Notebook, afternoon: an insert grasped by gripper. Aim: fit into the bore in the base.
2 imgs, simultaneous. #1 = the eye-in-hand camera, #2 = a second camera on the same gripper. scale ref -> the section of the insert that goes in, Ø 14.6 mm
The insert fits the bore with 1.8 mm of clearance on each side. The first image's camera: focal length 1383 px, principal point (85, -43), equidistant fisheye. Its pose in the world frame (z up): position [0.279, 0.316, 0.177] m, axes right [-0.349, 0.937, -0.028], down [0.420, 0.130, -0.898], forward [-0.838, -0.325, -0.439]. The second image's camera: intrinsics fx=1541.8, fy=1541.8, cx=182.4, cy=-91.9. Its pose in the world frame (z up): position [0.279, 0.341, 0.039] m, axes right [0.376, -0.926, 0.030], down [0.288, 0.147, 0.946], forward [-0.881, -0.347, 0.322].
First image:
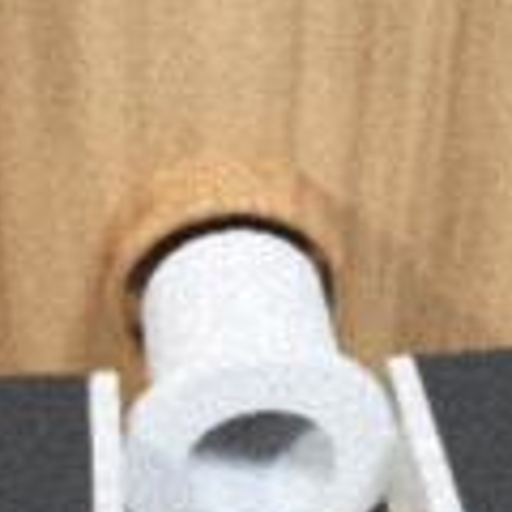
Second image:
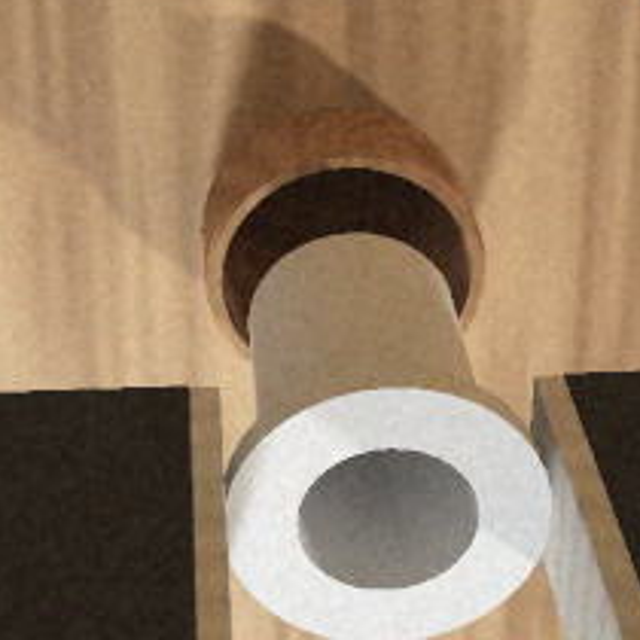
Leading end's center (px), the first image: (232, 306)
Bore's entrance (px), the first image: (228, 300)
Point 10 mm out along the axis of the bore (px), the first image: (241, 381)
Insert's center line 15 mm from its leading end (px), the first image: (253, 428)
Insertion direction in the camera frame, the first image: [-0.01, -0.44, 0.90]
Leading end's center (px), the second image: (350, 319)
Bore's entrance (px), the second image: (346, 278)
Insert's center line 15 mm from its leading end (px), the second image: (378, 470)
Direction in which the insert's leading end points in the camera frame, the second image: [-0.01, -0.38, 0.92]
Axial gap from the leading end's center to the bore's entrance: 2.7 mm
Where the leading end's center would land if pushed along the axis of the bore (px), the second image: (346, 298)
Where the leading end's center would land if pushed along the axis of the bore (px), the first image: (229, 285)
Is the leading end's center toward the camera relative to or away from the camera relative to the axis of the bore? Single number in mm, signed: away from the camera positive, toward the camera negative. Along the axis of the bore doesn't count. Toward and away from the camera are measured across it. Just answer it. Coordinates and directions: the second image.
1.6
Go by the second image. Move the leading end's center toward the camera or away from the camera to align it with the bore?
Toward
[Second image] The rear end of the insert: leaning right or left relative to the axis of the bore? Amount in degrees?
Left, 0.8°
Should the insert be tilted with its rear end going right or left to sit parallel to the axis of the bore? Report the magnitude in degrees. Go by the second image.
Right, 0.8°
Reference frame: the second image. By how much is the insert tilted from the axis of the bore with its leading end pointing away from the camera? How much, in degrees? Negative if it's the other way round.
-3.6
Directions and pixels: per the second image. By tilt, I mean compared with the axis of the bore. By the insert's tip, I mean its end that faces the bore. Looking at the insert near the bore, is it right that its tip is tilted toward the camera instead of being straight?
Yes
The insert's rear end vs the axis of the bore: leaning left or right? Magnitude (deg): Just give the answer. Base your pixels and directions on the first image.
Right, 0.6°
